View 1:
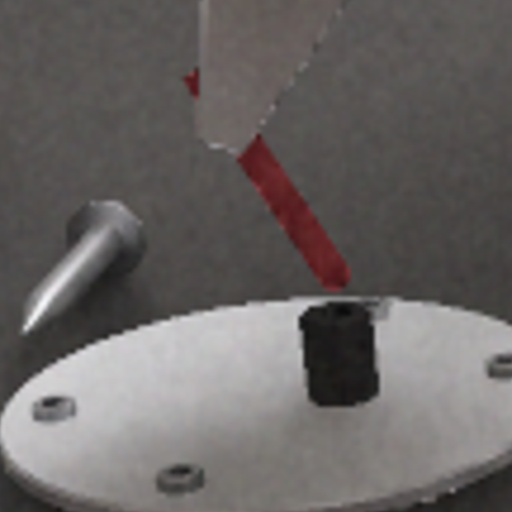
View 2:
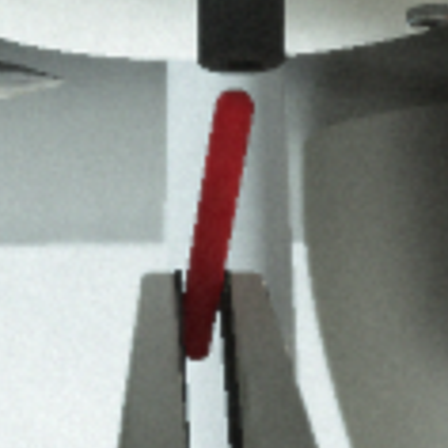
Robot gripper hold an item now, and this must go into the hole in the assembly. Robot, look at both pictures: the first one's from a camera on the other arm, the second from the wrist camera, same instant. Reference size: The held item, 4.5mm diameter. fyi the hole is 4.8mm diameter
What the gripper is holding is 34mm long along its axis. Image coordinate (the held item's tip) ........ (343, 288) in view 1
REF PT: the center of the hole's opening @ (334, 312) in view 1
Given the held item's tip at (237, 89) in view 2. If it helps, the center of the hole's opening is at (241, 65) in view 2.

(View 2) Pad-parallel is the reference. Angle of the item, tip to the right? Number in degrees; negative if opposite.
7
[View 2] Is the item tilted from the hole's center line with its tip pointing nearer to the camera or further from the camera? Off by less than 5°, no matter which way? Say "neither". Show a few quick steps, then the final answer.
If it were straight, the item would be seen about 78° from end-on
It's seen about 106° from end-on
Its back end leans 106 - 78 = 28° further from the camera, so its tip points nearer to the camera
Final answer: Nearer
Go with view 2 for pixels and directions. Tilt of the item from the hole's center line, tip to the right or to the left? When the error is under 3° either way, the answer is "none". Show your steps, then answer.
Tip at (237, 89)
30 mm back along its center line: (196, 323)
If it were straight, that would be at (243, 363)
The difference has a component of 48.7 px to the left
At about 8.77 px/mm, that's 48.7 / 8.77 = 5.6 mm
Its back end leans asin(5.6 / 30) = 11° that way, so its tip points to the right
Final answer: Right
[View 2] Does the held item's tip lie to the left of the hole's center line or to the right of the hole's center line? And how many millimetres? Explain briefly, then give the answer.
Tip at (237, 89), hole at (241, 65)
Gap along the axis ≈ 3.1 mm
Pushed straight in, it lands at (236, 62)
Its miss has a component of 4.7 px to the left
Scale that way ≈ 8.94 px/mm
Offset = 4.7 / 8.94 = 0.5 mm
Final answer: Left, 0.5 mm
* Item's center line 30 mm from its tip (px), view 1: (213, 95)
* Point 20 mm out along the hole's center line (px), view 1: (318, 168)
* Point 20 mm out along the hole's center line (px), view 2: (245, 241)
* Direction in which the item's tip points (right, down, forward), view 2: [0.12, -0.93, -0.35]
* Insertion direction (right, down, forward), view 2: [0.00, -0.99, 0.15]
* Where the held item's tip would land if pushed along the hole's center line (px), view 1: (345, 310)
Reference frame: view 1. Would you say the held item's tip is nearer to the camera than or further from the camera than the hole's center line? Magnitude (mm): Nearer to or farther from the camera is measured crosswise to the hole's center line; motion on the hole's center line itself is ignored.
Further, 0.6 mm
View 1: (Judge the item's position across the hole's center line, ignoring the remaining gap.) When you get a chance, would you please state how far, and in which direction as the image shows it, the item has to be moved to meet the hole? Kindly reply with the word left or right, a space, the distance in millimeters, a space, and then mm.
left 1.5 mm
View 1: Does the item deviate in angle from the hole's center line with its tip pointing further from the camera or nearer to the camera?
Nearer
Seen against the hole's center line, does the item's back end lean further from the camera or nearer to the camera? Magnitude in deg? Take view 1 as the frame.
Further, 11°
